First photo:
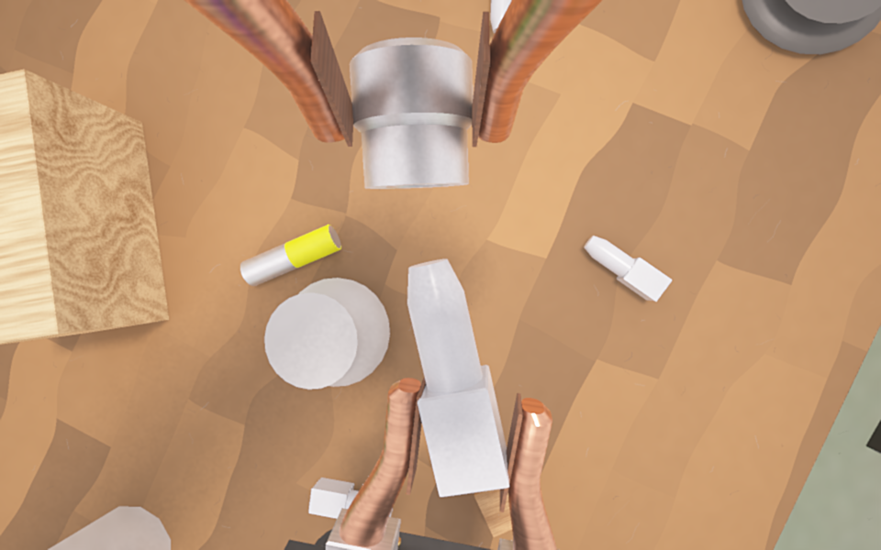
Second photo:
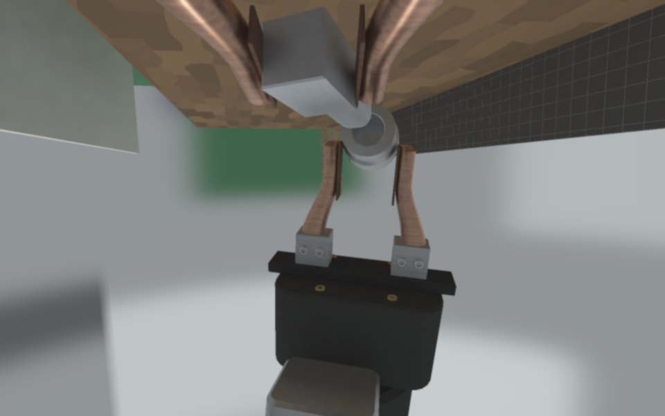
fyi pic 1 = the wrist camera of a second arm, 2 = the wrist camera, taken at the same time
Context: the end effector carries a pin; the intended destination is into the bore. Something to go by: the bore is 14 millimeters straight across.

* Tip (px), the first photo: (428, 263)
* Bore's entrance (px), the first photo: (417, 186)
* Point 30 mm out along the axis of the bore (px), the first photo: (423, 315)
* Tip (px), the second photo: (359, 115)
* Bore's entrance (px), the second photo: (367, 129)
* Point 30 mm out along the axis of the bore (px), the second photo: (360, 103)
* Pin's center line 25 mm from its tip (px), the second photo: (335, 91)
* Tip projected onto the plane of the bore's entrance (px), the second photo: (363, 129)
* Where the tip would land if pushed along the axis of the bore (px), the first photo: (424, 185)

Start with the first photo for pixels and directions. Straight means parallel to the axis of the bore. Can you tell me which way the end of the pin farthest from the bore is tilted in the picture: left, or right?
Right

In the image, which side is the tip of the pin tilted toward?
Left

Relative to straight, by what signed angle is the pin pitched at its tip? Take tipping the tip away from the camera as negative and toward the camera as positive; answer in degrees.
-3°

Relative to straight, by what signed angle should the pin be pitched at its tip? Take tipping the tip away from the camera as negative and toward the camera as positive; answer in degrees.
+3°
